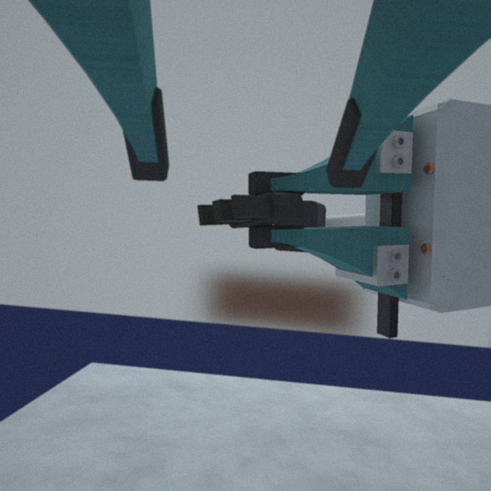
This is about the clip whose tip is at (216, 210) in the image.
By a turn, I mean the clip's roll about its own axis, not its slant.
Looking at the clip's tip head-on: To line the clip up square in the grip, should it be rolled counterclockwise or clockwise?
Clockwise
